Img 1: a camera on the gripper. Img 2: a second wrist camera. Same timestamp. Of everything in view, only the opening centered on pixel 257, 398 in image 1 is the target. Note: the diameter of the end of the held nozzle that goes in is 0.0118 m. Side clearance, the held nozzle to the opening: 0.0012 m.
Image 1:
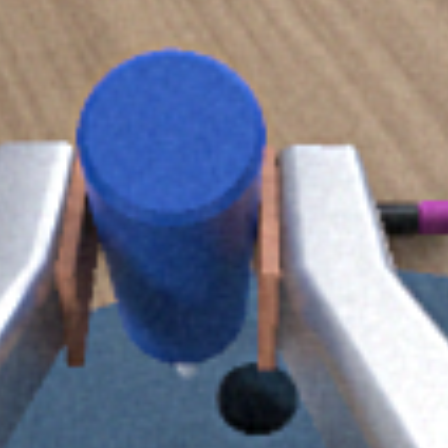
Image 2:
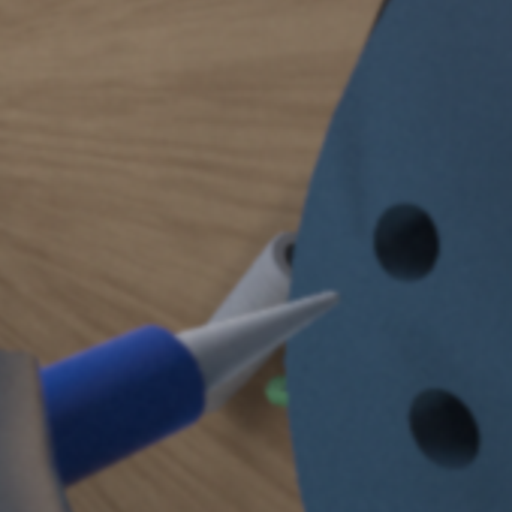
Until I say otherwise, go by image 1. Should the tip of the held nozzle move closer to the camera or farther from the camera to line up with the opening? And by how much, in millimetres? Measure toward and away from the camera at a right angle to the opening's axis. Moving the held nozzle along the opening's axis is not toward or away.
Closer, 0.5 mm
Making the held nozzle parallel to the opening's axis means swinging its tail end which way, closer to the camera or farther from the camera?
Farther
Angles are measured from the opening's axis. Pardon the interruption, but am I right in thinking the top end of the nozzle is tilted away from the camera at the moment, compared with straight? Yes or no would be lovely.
No
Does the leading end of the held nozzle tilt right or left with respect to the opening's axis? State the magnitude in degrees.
Left, 1 deg
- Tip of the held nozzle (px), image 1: (188, 371)
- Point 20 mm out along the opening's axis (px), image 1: (259, 340)
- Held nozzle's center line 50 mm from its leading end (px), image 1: (181, 286)
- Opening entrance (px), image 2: (404, 243)
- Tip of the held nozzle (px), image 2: (334, 297)
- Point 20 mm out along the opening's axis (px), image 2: (308, 256)
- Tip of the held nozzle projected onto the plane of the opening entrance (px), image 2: (374, 291)
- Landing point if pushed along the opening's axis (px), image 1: (189, 396)
